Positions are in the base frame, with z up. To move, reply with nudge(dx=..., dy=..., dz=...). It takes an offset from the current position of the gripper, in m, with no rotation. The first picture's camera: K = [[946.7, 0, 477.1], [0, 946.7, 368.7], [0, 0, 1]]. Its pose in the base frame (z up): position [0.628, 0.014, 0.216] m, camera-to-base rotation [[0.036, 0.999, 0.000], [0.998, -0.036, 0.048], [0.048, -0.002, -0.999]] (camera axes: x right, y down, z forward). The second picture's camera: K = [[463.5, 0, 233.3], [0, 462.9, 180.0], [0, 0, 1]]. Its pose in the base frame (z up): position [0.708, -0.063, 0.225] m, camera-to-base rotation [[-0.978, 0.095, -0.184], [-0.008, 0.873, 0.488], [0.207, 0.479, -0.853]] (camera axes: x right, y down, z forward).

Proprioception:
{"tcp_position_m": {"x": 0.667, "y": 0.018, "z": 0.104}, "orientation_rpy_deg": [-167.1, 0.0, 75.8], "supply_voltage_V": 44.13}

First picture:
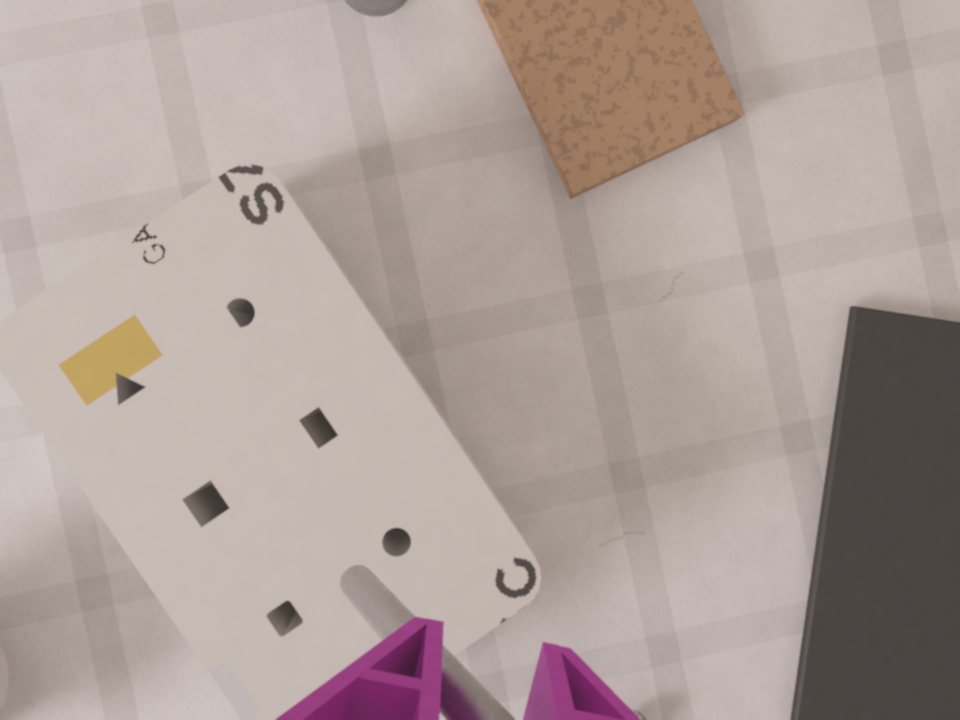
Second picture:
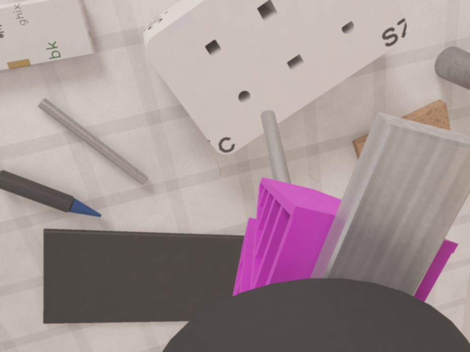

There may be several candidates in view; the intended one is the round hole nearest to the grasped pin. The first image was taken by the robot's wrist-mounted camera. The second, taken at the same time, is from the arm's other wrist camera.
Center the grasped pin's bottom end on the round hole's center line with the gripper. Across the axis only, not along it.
nudge(dx=0.001, dy=0.005, dz=0.000)
